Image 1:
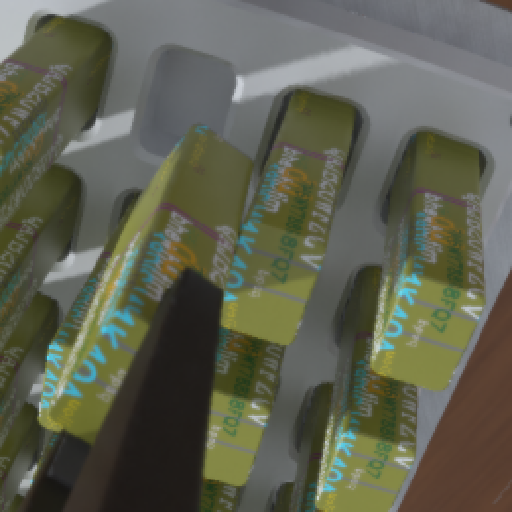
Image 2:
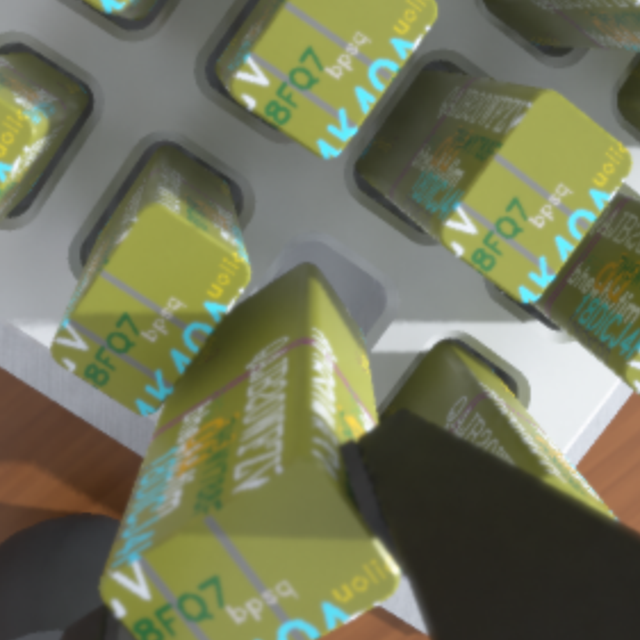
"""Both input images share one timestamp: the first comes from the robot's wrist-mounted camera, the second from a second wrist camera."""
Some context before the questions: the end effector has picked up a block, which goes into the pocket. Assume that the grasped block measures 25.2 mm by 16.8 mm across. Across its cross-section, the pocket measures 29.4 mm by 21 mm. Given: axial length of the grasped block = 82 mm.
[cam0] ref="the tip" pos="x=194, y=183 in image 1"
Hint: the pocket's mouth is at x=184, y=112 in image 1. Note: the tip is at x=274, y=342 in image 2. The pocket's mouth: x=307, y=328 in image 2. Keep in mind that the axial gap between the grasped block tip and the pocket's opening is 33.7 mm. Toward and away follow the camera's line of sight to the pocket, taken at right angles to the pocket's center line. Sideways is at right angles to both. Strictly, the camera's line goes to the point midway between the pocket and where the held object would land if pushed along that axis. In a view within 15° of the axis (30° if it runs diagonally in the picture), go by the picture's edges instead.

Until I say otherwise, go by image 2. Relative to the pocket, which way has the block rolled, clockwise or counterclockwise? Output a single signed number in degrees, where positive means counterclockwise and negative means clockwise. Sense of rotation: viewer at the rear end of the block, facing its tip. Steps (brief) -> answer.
Across its tip, its midline runs from x=211, y=383 to x=338, y=300
Matched to the pocket, that would run from x=230, y=401 to x=319, y=281
So it's rolled about 20° clockwise
Answer: -20

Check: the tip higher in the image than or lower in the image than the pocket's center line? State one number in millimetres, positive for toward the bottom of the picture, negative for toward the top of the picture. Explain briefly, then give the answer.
Tip at x=274, y=342, pocket at x=307, y=328
Gap along the axis ≈ 33.7 mm
Pushed straight in, it lands at x=261, y=296
Its miss has a component of 31.7 px toward the top of the picture
Scale that way ≈ 5.25 px/mm
Offset = 31.7 / 5.25 = 6.0 mm
Answer: -6.0

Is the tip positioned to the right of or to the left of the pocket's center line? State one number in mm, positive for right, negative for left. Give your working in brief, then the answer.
Tip at x=274, y=342, pocket at x=307, y=328
Gap along the axis ≈ 33.7 mm
Pushed straight in, it lands at x=261, y=296
Its miss has a component of 46.3 px left
Scale that way ≈ 5.37 px/mm
Offset = 46.3 / 5.37 = 8.6 mm
Answer: -8.6

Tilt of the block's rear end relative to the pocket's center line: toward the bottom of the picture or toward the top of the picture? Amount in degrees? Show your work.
Tip at x=274, y=342
50 mm back along its center line: x=262, y=459
If it were straight, that would be at x=303, y=450
The difference has a component of 9.8 px toward the bottom of the picture
At about 7.99 px/mm, that's 9.8 / 7.99 = 1.2 mm
Its rear end leans asin(1.2 / 50) = 1° that way, so its tip points toward the top of the picture
Answer: Down, 1 deg

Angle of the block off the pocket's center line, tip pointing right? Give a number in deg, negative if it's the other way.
6

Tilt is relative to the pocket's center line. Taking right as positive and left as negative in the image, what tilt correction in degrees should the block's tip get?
-6°
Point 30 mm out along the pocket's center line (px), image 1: x=154, y=161
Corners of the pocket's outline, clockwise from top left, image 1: x=159, y=47, x=240, y=72, x=210, y=175, x=133, y=151
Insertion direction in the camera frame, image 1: [0.00, -0.57, 0.82]
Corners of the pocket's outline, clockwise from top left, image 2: x=307, y=232, x=398, y=296, x=307, y=420, x=216, y=360
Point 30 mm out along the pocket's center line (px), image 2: x=325, y=372
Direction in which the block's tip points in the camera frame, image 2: [0.10, -0.34, 0.94]
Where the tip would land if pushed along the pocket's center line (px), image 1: x=224, y=125
